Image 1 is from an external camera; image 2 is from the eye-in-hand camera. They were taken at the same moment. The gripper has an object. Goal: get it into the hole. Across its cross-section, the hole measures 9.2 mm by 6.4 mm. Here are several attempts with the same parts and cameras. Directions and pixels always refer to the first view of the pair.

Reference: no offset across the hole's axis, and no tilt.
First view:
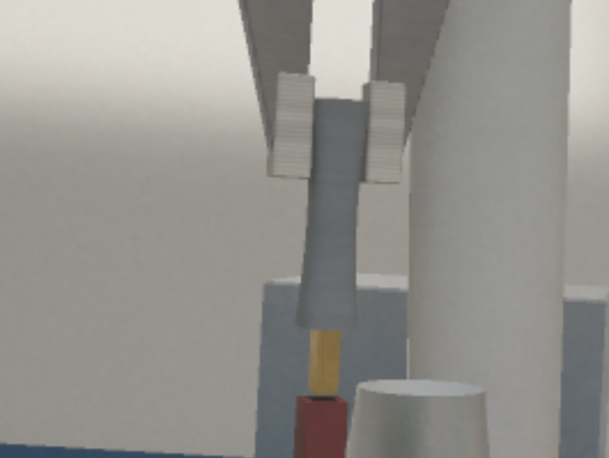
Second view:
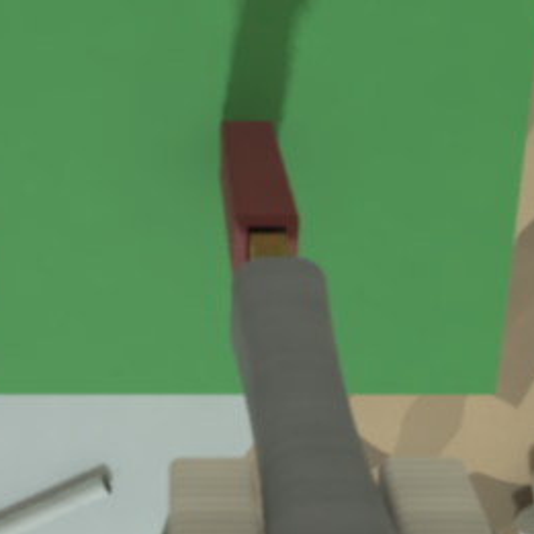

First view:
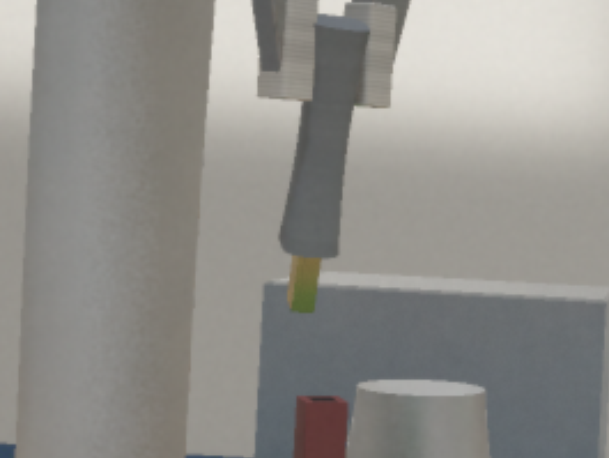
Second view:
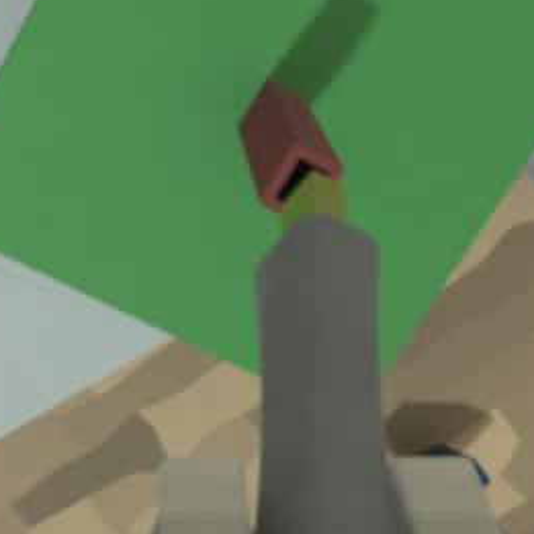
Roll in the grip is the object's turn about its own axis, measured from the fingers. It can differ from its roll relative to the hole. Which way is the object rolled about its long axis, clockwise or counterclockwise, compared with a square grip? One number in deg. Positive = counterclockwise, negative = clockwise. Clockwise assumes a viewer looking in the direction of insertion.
-31
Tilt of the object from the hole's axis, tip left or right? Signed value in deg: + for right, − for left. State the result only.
-4
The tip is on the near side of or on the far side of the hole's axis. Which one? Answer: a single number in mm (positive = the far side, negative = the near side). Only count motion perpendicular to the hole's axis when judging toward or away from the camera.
4
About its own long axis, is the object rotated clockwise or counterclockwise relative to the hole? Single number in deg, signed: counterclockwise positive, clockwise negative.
-3
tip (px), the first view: (300, 306)
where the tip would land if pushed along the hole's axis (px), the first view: (295, 396)

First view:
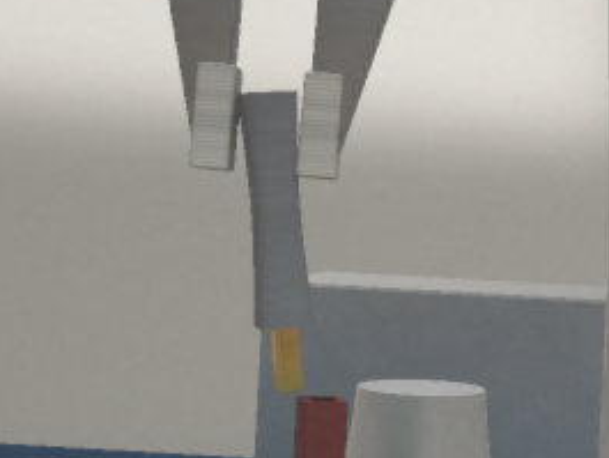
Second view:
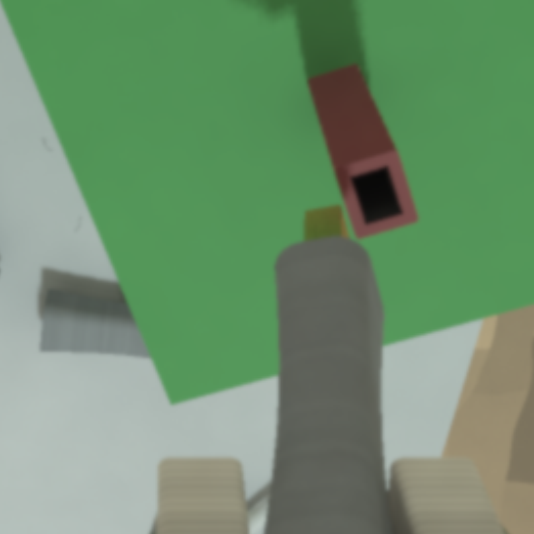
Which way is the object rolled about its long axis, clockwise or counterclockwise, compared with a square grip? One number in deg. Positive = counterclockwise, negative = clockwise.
17
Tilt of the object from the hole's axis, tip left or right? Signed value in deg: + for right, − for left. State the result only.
7
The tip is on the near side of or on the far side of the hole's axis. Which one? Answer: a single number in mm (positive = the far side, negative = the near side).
-4
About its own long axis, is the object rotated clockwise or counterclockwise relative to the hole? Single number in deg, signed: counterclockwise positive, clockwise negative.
-3
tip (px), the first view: (289, 388)
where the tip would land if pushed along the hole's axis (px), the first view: (288, 400)
